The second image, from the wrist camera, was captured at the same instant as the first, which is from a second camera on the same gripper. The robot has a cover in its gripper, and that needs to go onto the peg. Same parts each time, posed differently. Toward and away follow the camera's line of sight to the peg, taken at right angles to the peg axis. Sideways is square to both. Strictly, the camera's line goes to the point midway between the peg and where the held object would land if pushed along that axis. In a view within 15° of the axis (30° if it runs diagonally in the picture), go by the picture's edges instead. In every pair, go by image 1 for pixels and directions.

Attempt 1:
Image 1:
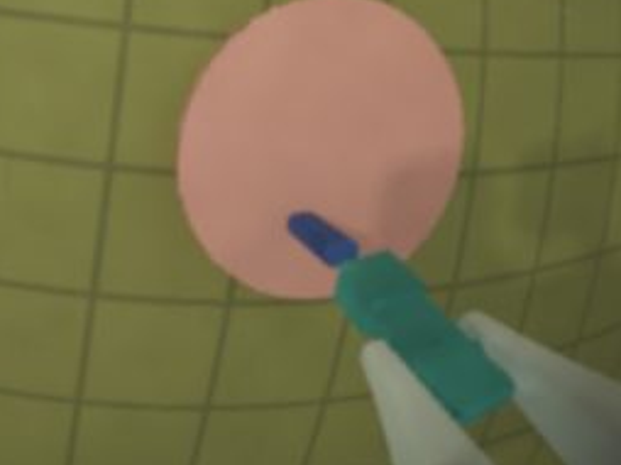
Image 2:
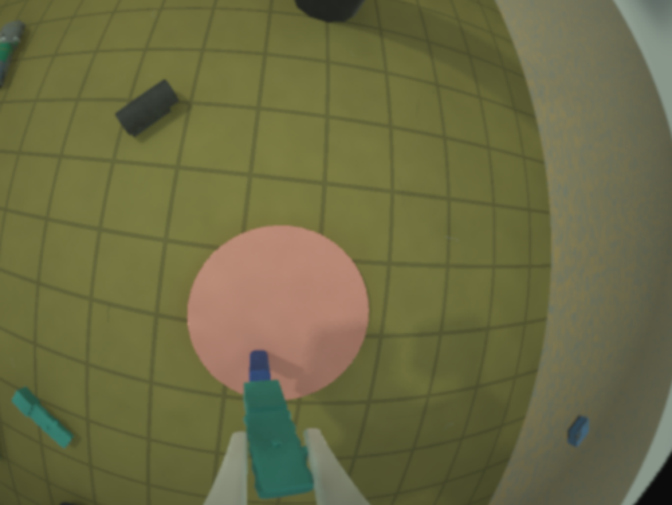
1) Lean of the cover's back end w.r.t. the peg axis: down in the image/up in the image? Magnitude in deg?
Down, 7°
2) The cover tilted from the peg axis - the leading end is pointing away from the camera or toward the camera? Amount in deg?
Toward, 17°
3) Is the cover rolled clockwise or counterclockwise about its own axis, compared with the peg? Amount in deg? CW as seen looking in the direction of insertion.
0°
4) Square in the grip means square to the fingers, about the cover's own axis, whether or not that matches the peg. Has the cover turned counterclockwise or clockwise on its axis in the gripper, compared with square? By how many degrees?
Clockwise, 1°
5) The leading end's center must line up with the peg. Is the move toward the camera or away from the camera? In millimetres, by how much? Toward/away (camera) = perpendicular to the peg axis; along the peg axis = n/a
Toward, 1.2 mm

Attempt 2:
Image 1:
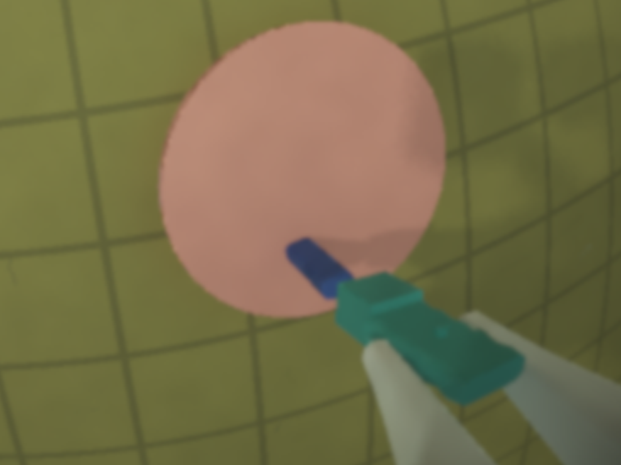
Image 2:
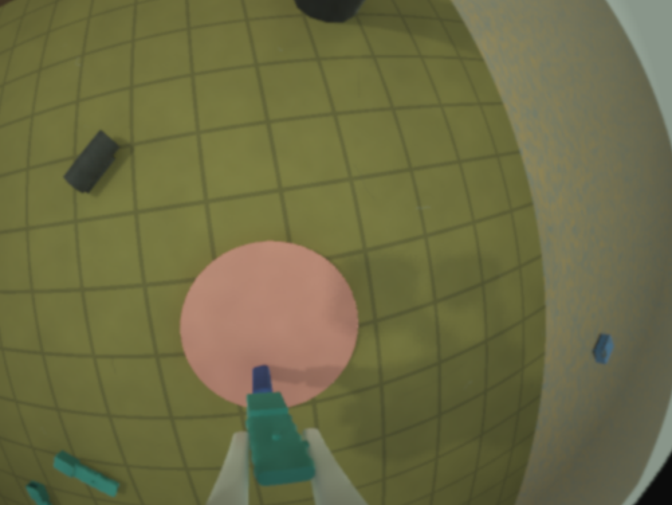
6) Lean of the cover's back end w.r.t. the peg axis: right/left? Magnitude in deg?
Right, 5°
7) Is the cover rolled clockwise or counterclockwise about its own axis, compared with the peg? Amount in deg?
Clockwise, 16°
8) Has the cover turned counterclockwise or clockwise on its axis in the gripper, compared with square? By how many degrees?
0°
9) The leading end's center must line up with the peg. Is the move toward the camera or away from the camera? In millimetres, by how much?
Away, 1.8 mm

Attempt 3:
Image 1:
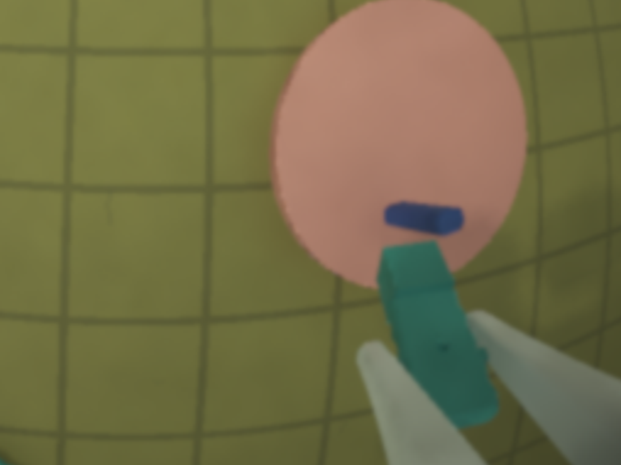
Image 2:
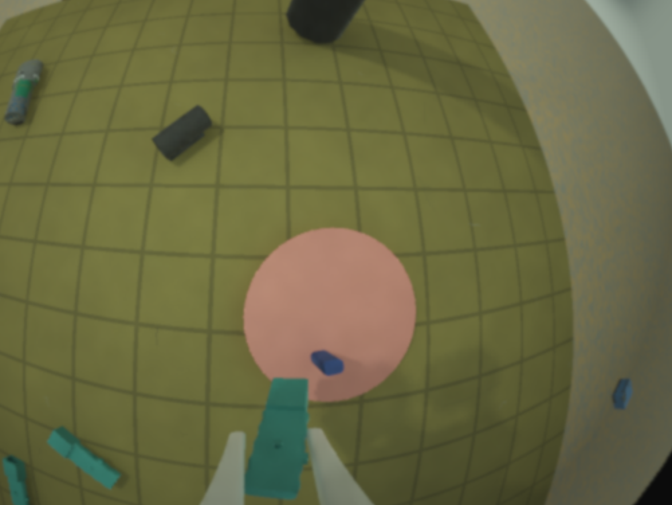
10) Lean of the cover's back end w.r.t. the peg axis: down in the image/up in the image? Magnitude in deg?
Down, 31°
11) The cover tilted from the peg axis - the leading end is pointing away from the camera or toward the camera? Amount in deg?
Away, 1°
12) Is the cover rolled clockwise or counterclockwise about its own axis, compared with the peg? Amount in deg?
Clockwise, 5°
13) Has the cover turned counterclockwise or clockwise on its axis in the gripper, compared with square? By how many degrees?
Counterclockwise, 3°
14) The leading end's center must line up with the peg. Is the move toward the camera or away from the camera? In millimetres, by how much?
Away, 15.8 mm

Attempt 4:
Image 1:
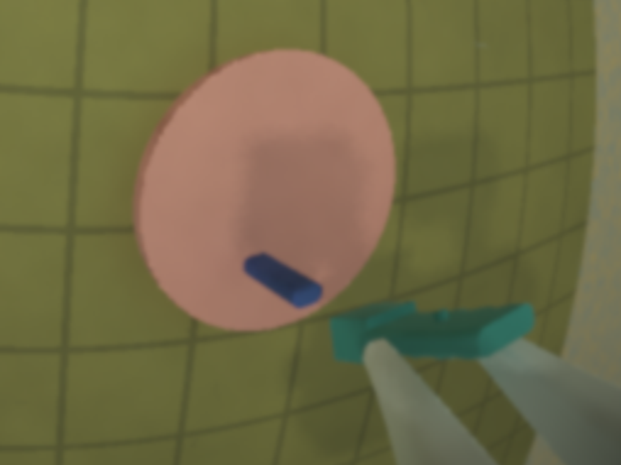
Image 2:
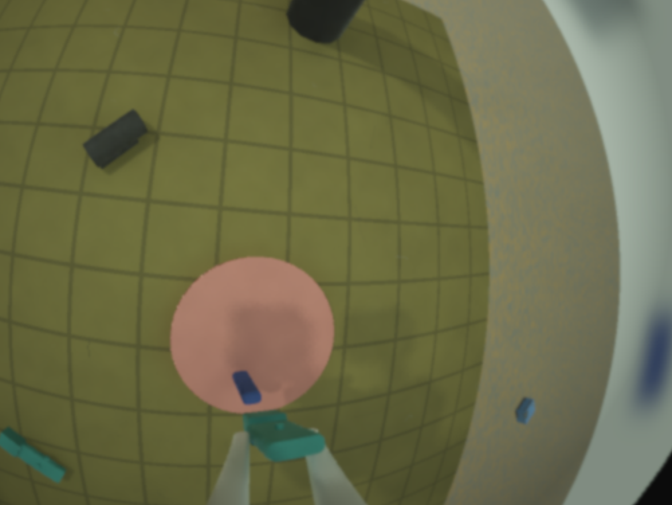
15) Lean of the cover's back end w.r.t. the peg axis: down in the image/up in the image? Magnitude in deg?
Up, 15°
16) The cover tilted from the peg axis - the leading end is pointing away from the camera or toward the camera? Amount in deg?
Away, 15°
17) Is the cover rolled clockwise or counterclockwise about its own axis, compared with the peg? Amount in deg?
Clockwise, 3°
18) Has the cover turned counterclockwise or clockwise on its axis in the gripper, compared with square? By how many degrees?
Counterclockwise, 4°
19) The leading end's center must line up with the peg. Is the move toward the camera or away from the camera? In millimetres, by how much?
Away, 1.2 mm

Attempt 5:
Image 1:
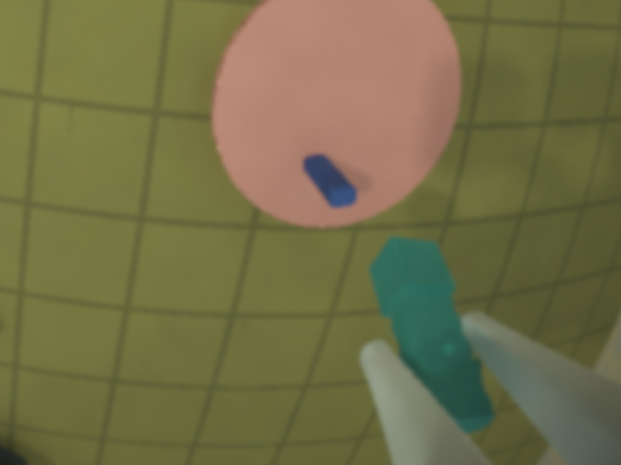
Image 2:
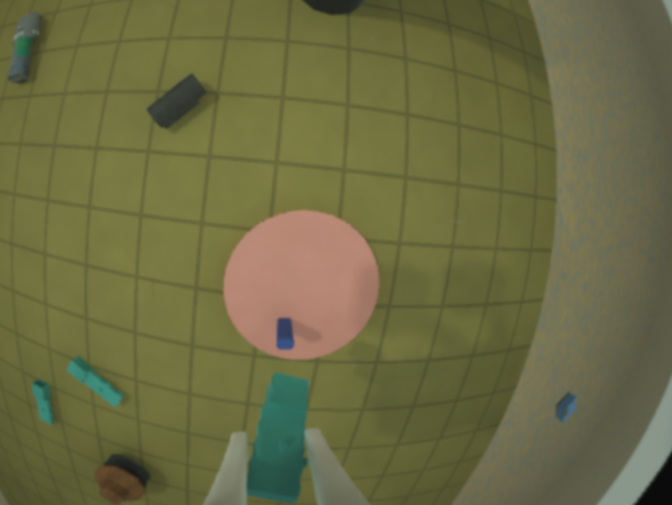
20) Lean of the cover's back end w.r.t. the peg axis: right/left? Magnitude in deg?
Left, 14°
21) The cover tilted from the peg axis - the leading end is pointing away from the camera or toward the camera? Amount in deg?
Toward, 7°
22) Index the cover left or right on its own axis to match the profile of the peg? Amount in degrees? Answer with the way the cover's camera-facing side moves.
Left, 18°
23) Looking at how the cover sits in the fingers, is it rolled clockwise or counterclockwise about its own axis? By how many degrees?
Clockwise, 15°
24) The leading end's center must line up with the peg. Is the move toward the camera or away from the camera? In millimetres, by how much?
Away, 2.7 mm

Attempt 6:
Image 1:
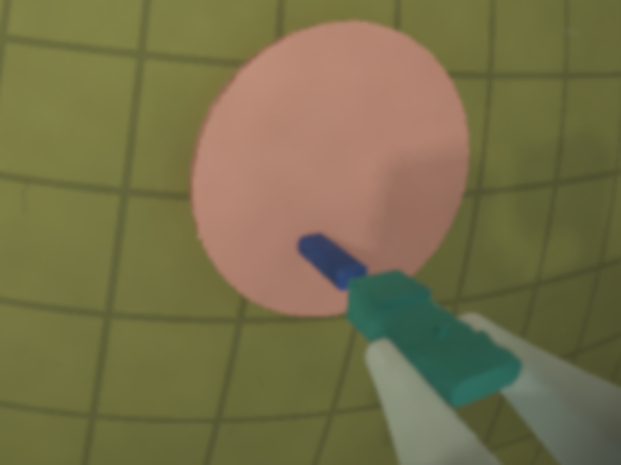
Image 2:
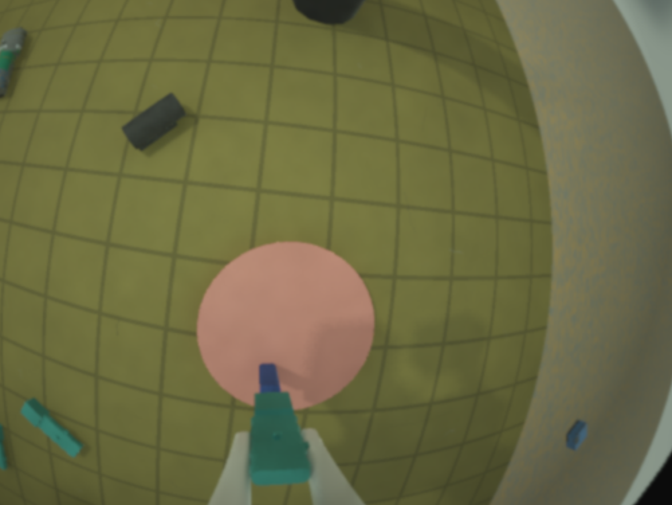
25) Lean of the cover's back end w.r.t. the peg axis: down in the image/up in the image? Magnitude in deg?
0°
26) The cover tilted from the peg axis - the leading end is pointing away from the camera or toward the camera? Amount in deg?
0°
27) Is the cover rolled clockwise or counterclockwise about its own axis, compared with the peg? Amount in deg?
0°
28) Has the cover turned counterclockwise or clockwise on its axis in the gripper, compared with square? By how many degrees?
0°
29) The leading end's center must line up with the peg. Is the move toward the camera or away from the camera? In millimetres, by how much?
0.0 mm
